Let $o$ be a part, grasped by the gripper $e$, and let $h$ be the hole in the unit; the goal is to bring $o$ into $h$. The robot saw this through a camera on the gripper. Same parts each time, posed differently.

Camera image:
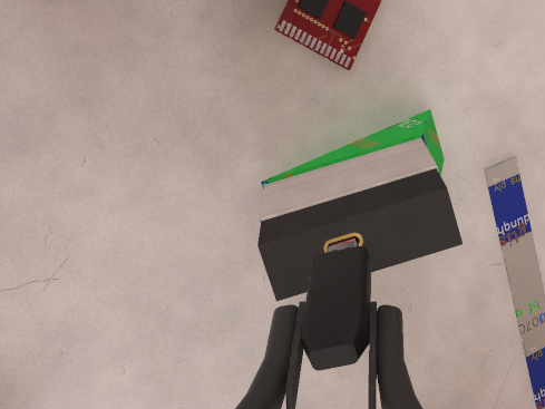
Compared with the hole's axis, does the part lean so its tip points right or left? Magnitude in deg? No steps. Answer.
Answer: 6 degrees right
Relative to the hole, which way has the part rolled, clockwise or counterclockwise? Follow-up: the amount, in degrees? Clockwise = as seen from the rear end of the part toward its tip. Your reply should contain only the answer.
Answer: 2 degrees clockwise
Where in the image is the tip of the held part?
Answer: (343, 247)

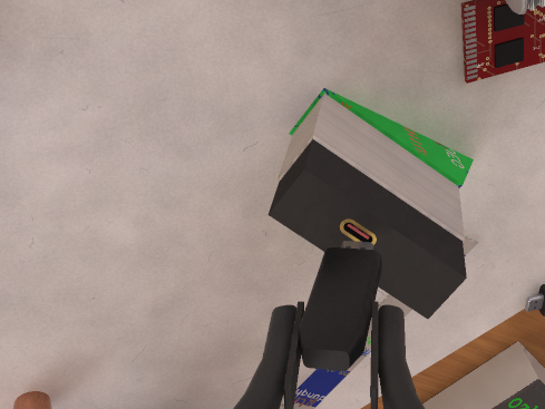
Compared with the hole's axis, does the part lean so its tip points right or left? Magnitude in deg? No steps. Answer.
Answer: 5 degrees right
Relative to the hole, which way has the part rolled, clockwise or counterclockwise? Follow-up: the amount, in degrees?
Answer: 37 degrees counterclockwise
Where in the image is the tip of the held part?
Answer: (357, 245)

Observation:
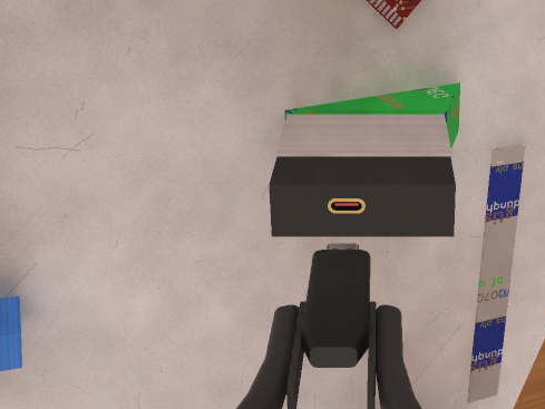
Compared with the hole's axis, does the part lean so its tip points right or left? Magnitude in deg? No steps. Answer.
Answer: 0 degrees
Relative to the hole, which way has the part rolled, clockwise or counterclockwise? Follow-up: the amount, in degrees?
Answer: 0 degrees
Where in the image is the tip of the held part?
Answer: (343, 247)

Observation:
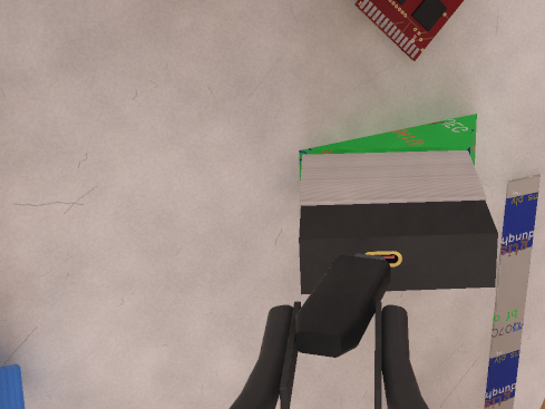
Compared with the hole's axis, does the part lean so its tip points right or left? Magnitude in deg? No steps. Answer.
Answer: 16 degrees right
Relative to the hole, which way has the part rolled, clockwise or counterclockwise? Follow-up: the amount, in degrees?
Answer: 0 degrees
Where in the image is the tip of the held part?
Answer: (370, 258)

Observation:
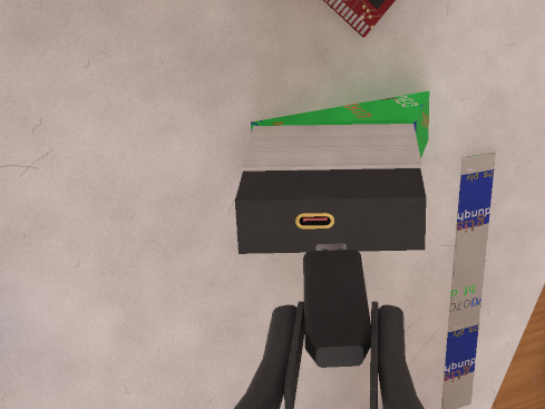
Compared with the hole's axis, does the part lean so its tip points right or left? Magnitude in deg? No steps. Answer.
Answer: 3 degrees left
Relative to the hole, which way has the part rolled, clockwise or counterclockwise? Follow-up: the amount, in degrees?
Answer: 2 degrees clockwise
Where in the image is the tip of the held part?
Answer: (331, 247)

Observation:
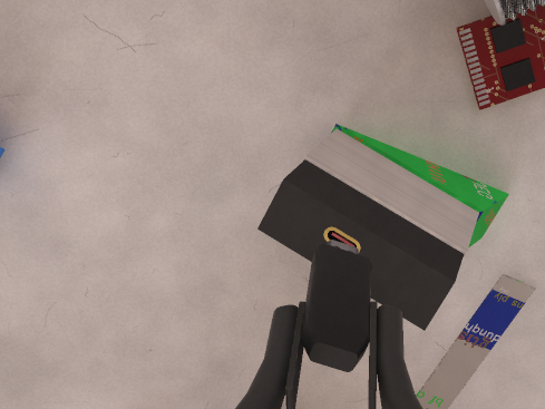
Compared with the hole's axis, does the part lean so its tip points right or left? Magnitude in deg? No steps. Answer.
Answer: 13 degrees left
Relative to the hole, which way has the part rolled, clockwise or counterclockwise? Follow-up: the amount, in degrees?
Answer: 6 degrees counterclockwise
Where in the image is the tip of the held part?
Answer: (342, 247)

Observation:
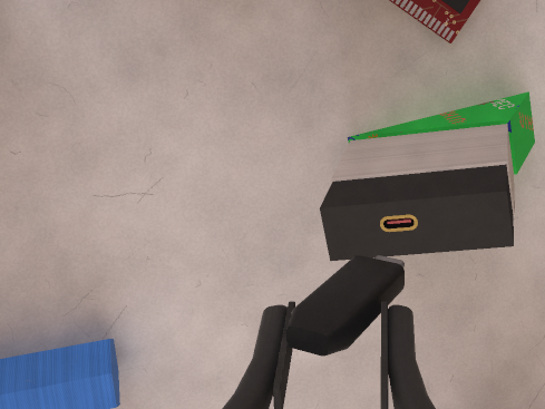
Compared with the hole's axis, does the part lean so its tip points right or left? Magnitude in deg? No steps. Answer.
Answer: 17 degrees right
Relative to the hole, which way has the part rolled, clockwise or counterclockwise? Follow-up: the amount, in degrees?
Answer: 10 degrees clockwise
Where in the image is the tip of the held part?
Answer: (390, 261)

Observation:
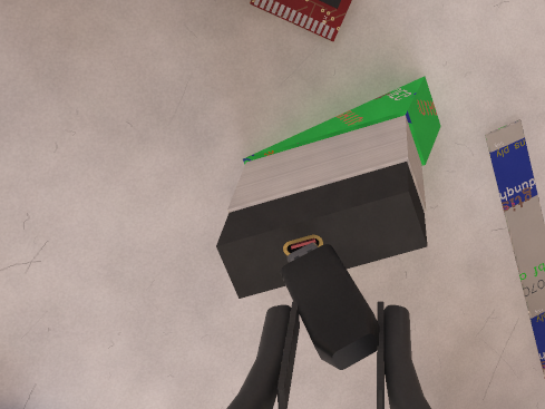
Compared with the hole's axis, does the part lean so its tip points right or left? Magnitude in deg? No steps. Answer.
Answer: 20 degrees left
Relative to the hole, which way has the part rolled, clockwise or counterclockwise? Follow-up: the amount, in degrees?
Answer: 3 degrees counterclockwise
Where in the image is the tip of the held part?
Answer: (301, 251)
